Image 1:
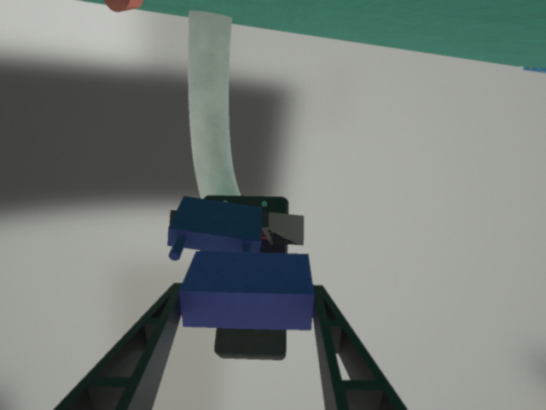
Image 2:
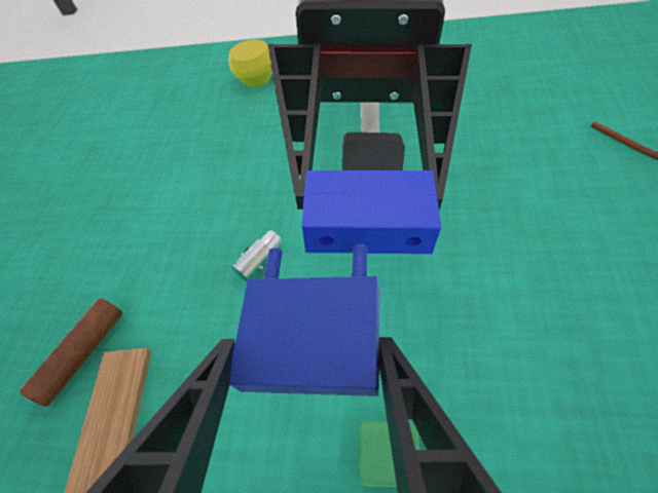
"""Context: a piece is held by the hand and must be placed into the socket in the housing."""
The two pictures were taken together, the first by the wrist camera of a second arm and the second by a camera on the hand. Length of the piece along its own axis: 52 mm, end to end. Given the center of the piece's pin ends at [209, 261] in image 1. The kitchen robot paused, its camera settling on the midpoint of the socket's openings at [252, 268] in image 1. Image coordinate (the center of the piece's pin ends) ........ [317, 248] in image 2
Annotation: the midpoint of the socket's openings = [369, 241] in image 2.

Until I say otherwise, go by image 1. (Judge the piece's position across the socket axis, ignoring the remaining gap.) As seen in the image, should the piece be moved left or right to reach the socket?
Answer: Right

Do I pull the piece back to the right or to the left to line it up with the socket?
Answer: right
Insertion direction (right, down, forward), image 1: [-0.02, 0.40, -0.92]
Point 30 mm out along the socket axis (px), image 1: [256, 236]
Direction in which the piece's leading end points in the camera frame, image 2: [0.07, -0.85, 0.52]

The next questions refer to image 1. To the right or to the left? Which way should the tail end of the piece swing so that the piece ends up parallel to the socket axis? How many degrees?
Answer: Right, 3 degrees

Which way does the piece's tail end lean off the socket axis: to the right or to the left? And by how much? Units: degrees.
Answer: Left, 3 degrees

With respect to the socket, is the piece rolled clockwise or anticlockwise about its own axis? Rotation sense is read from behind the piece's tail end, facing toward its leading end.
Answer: Anticlockwise

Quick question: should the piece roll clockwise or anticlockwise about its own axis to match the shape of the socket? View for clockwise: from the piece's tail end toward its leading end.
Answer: Clockwise
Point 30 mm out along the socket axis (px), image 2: [372, 314]
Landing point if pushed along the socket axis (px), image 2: [317, 242]
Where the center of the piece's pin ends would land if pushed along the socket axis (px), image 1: [208, 264]
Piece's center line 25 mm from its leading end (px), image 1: [216, 233]
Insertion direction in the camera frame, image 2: [0.03, -0.82, 0.57]

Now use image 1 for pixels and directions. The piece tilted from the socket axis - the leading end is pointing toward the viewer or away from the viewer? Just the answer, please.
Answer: Away

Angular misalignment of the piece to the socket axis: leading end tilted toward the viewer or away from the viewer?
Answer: Away
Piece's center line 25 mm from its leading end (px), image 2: [311, 310]

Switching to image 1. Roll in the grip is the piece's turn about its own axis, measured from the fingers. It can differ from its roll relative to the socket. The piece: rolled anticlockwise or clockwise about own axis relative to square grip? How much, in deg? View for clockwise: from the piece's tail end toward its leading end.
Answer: Anticlockwise, 10 degrees

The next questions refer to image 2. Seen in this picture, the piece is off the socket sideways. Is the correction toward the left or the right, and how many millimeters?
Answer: Toward the right, 20 mm

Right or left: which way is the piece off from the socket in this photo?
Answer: It's off to the left.
